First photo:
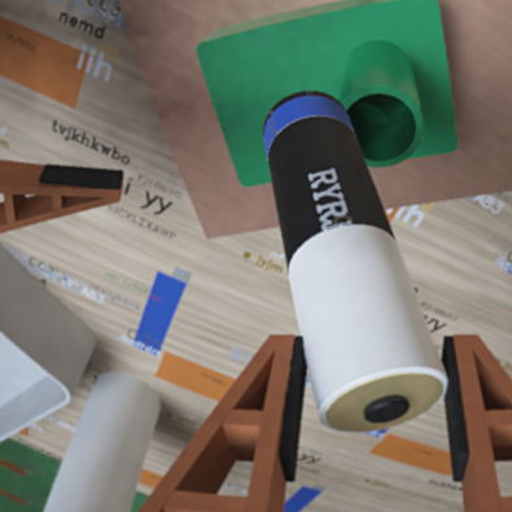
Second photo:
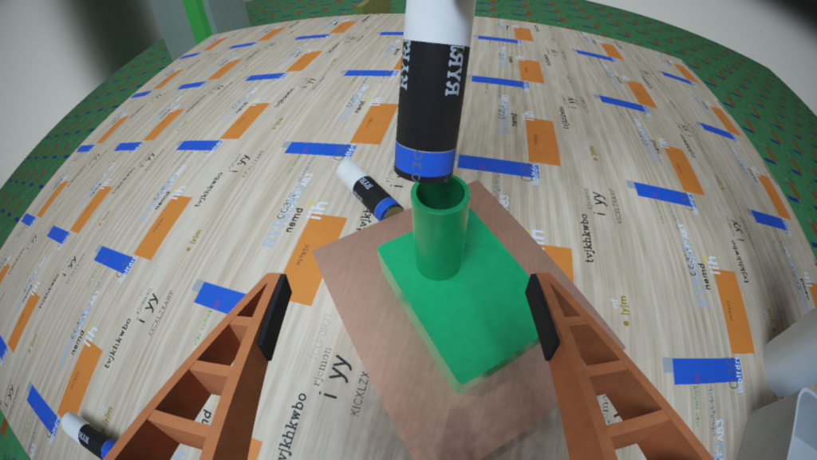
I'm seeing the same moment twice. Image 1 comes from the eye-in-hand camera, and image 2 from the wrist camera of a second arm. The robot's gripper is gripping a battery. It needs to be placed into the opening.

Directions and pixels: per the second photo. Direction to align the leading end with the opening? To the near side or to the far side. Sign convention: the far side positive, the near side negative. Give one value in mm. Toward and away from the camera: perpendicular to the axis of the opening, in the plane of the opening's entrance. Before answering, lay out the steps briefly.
The second photo: leading end at [423, 171], opening at [440, 191]
The first photo: leading end at [305, 126], opening at [378, 128]
Let g be the gap along the axis, d the offset away from the second photo's camera, and s the offset to the right in the second photo
s ≈ -6.1 mm
In the second photo it looks 6.1 mm out along the axis: 0.71 g + 0.7 d + 0.02 s = 6.1
In the first photo it looks -15.4 mm across the axis (right is positive): 0.93 d - 0.37 s = -15.4
Solving: g = 27.5 mm, d = -19.0 mm
Final answer: 19.0
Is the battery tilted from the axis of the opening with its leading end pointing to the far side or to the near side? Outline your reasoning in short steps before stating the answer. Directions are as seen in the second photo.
If it were straight, the battery would be seen about 49° from end-on
It's seen about 66° from end-on
Its rear end leans 66 - 49 = 17° to the far side, so its leading end points to the near side
Final answer: near side
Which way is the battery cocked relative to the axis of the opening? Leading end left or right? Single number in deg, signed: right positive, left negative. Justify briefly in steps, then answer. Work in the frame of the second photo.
Leading end at [423, 171]
30 mm back along its center line: [433, 75]
If it were straight, that would be at [420, 84]
The difference has a component of 13.1 px right
At about 3.76 px/mm, that's 13.1 / 3.76 = 3.5 mm
Its rear end leans asin(3.5 / 30) = 7° that way, so its leading end points left
Final answer: -7
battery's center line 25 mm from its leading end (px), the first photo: [327, 204]
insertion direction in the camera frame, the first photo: [0.00, -0.60, 0.80]
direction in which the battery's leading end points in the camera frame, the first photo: [-0.25, -0.74, 0.62]
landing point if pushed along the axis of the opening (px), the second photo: [424, 227]
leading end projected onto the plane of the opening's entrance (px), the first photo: [317, 85]
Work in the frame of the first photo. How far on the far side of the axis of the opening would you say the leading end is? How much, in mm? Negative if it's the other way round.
-10.1
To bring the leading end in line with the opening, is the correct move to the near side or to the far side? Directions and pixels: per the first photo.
far side
